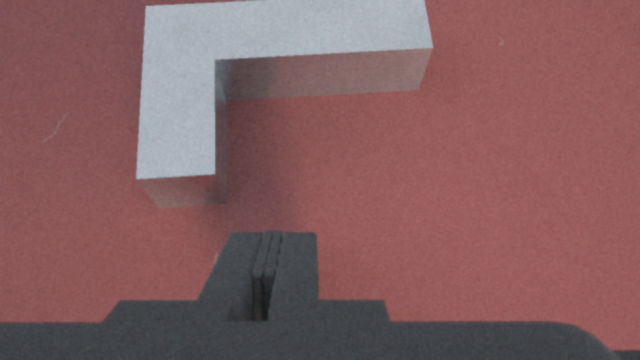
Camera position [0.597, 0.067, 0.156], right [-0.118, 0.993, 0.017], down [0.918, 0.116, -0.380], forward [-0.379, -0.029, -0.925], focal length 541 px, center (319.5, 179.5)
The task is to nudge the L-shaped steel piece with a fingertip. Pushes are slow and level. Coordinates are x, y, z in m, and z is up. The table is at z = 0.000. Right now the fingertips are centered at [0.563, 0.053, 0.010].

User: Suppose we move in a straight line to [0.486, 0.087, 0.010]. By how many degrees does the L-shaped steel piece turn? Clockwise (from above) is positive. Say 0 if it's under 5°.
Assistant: -17
